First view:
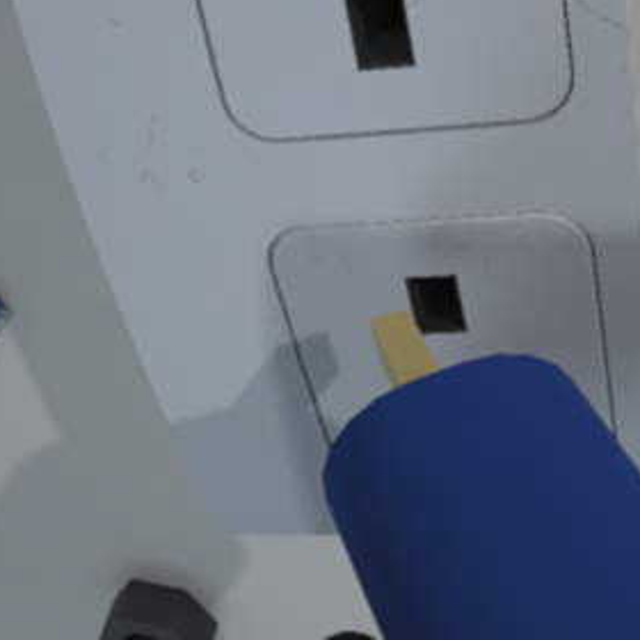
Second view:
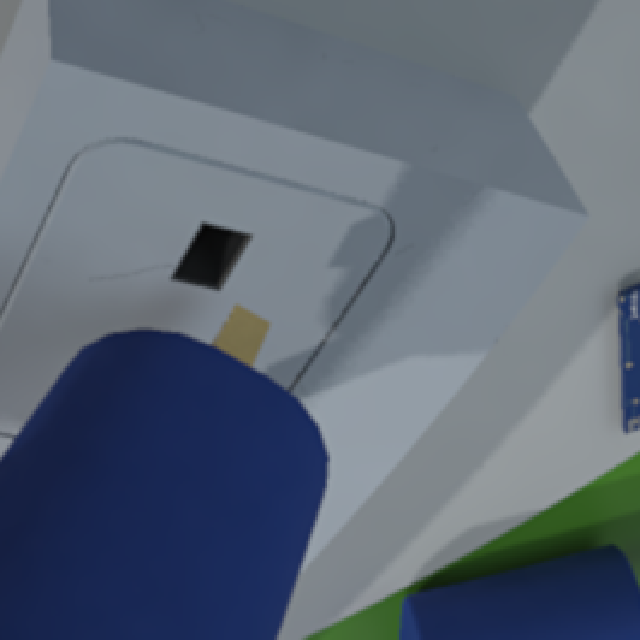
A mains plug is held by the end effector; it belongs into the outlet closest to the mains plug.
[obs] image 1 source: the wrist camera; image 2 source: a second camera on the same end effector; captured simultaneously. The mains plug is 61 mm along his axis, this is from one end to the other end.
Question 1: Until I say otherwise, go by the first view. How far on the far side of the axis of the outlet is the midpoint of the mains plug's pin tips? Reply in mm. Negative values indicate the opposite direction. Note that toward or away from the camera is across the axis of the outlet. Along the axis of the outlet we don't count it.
-2

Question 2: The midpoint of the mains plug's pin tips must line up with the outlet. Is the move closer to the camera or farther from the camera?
farther

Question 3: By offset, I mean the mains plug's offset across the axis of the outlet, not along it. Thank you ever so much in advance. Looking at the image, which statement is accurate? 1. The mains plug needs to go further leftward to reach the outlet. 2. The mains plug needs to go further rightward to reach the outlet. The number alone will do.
2

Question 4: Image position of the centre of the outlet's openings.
x=453, y=379

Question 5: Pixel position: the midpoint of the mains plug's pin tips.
x=412, y=408

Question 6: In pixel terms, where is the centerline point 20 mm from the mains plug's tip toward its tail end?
x=480, y=537

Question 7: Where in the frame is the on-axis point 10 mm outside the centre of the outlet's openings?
x=443, y=440

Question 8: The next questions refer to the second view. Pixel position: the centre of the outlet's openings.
x=168, y=330

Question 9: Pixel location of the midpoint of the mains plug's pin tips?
x=193, y=405

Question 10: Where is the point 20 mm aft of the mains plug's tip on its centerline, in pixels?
x=130, y=527

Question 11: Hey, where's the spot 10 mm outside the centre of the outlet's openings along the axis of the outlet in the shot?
x=178, y=400

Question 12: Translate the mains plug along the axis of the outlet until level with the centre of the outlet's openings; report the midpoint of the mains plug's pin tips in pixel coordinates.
x=185, y=353

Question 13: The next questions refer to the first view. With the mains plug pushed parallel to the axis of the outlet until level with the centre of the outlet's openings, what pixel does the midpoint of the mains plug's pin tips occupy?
x=421, y=362
